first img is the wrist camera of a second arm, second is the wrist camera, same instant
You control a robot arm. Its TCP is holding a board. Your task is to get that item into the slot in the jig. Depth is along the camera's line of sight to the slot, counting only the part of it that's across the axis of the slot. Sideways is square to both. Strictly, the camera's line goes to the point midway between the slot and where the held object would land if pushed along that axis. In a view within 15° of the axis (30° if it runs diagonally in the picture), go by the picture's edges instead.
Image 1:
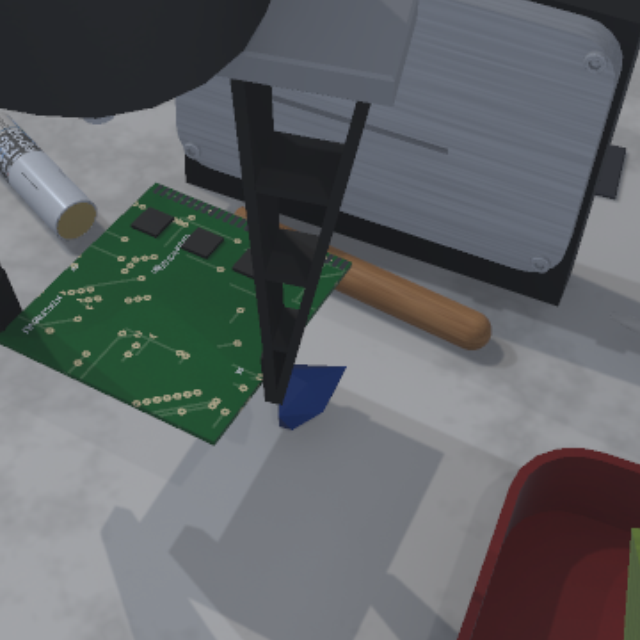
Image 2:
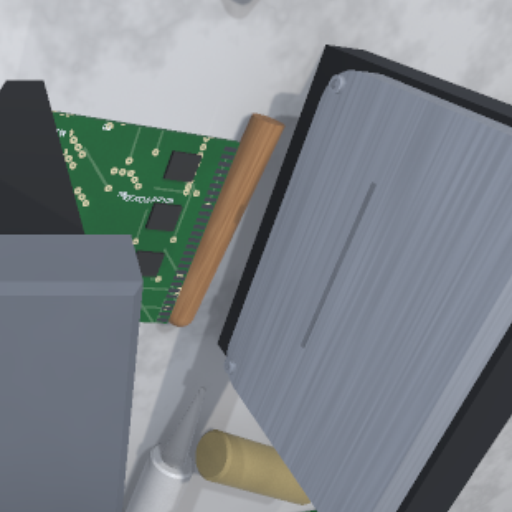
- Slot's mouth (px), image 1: x=349, y=121
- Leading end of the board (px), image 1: x=251, y=223
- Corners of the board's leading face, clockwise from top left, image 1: x=158, y=182, x=349, y=260, x=348, y=265, x=158, y=187
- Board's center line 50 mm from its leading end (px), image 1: x=138, y=349
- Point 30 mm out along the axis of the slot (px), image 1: x=304, y=190
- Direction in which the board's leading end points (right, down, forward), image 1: [0.47, -0.59, 0.65]
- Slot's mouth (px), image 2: x=335, y=270
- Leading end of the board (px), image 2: x=200, y=238
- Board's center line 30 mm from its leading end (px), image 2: x=99, y=228
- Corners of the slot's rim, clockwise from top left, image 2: x=371, y=183, x=375, y=186, x=304, y=347, x=301, y=344
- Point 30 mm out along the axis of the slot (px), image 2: x=244, y=267
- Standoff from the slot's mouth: 45.0 mm
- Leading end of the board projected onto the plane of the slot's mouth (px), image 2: x=342, y=244
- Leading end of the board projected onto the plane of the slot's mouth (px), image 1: x=322, y=118

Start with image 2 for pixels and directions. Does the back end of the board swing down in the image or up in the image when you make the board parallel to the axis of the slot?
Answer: Down

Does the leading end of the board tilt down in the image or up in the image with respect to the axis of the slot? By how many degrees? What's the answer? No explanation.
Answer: Down, 2°

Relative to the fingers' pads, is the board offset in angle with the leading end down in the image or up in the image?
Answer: Down

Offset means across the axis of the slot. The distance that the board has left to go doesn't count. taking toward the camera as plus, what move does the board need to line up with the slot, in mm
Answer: -2.3 mm

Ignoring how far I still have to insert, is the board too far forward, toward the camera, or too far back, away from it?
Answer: It's too far forward.

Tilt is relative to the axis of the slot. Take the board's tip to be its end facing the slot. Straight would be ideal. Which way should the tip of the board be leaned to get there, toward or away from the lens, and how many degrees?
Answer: Toward the lens, 6°

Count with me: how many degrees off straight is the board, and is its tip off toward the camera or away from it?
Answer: 6 degrees, away from the camera.

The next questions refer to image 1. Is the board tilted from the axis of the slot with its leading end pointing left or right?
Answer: Right

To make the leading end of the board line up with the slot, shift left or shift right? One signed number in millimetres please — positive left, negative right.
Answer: -6.5

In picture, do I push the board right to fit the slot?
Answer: Yes
